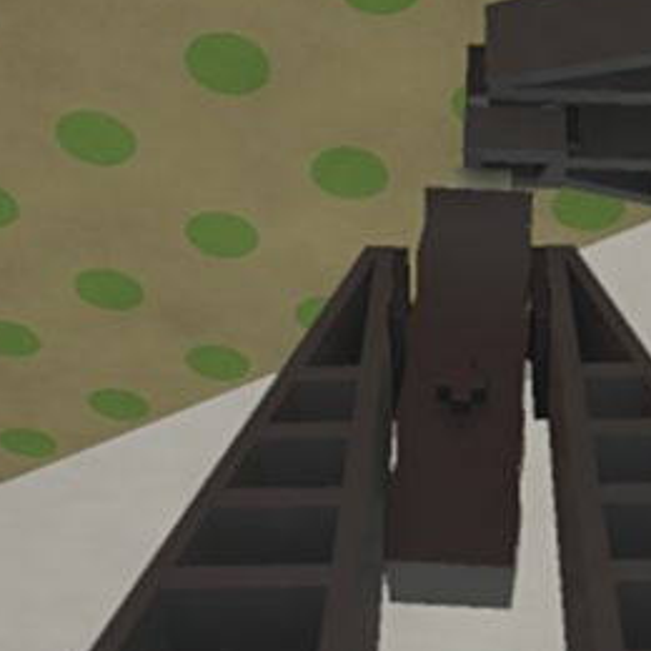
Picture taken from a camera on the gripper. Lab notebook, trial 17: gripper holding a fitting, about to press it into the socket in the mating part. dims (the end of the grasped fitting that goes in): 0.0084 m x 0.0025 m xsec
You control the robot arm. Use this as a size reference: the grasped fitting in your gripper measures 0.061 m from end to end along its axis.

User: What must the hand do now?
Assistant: Tilt the fitting's tail end 2.2° right, pivoting on its tip. Shift the fitting 4.5 mm right. Then guide it straight in.
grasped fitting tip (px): (482, 173)
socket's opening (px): (513, 171)
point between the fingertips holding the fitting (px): (470, 298)
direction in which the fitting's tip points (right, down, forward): [0.05, -0.73, 0.68]
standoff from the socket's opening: 0.3 mm
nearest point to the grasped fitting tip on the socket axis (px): (513, 173)
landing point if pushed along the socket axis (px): (482, 172)
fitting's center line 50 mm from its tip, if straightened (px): (473, 491)
